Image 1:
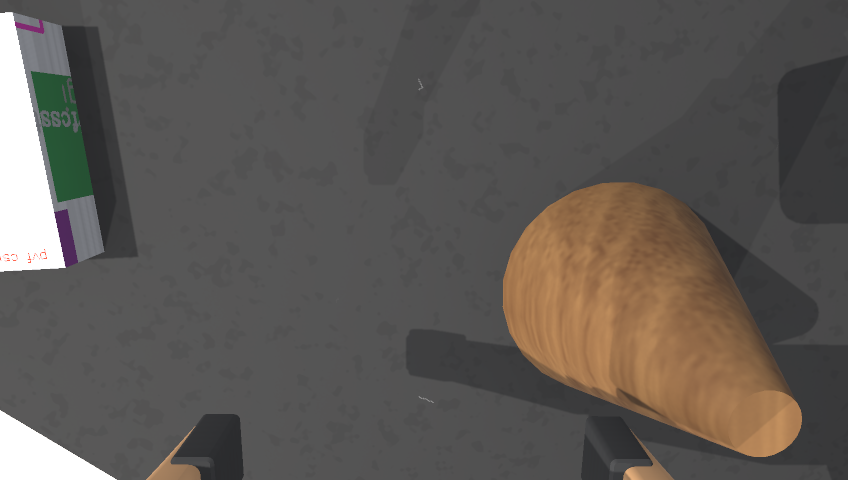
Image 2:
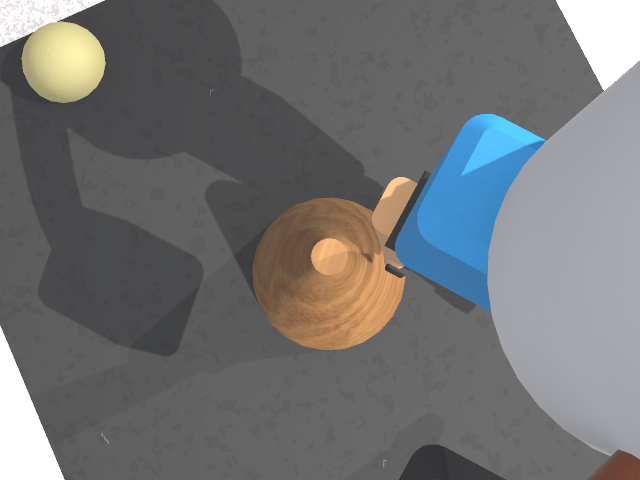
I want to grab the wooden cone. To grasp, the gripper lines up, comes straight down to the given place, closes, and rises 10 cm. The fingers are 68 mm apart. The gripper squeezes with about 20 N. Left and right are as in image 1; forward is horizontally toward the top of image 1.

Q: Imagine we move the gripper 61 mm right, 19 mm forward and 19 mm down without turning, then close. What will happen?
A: It's held firmly, and lifts cleanly.
